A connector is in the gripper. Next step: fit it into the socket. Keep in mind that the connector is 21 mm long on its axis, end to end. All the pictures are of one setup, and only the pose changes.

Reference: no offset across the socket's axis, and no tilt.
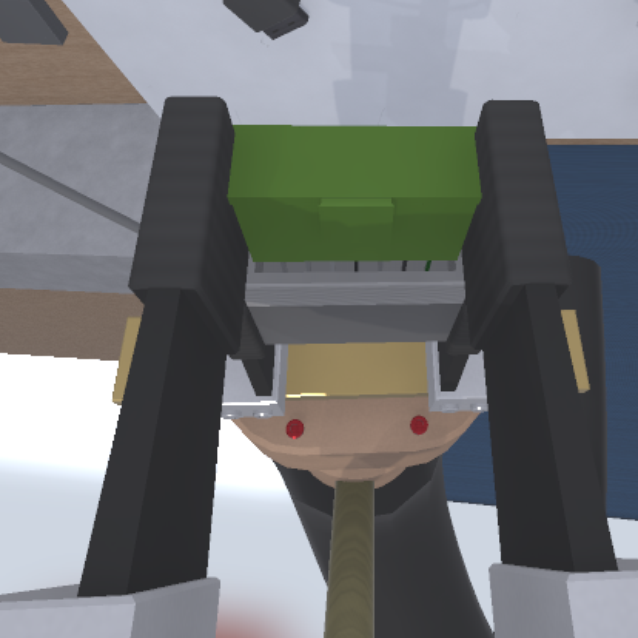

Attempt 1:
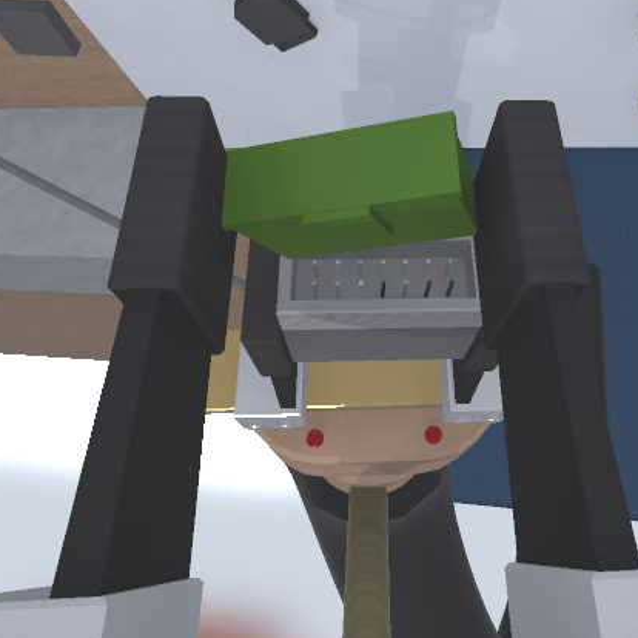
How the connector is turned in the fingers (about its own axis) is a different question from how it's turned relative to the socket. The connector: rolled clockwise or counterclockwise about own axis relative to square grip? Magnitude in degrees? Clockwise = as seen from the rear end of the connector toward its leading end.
Counterclockwise, 1.7 degrees

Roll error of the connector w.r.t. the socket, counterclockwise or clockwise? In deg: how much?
0.0 degrees

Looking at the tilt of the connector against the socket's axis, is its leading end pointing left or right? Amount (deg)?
Right, 18.4 degrees

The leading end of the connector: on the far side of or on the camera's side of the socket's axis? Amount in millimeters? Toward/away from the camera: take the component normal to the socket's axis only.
Far side, 4 mm

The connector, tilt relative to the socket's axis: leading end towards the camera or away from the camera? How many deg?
Away, 11.7 degrees

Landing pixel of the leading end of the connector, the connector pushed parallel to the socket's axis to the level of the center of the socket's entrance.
(377, 249)

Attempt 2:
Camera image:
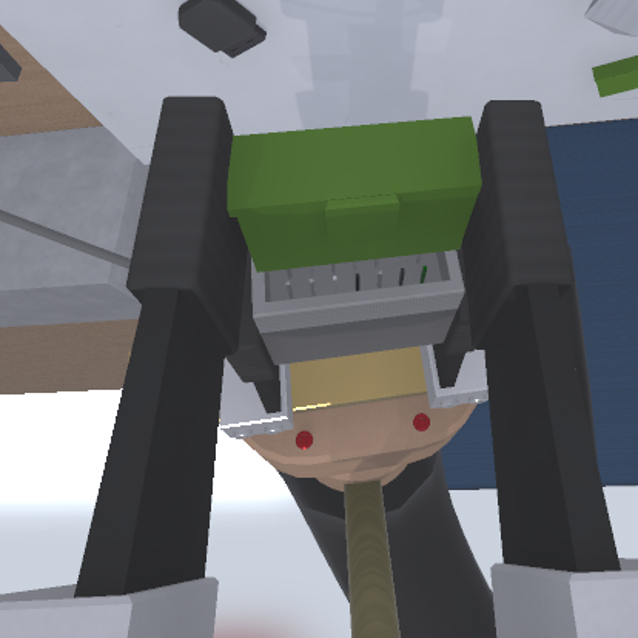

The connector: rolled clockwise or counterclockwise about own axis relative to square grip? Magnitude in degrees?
Counterclockwise, 6.5 degrees

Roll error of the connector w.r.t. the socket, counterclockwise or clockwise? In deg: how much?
0.0 degrees

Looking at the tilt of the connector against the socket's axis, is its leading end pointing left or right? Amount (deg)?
0.0 degrees

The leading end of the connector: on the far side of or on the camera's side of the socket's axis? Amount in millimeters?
0 mm

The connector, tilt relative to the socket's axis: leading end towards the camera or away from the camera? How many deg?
0.0 degrees

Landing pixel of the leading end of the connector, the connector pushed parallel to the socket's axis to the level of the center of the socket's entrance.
(356, 262)
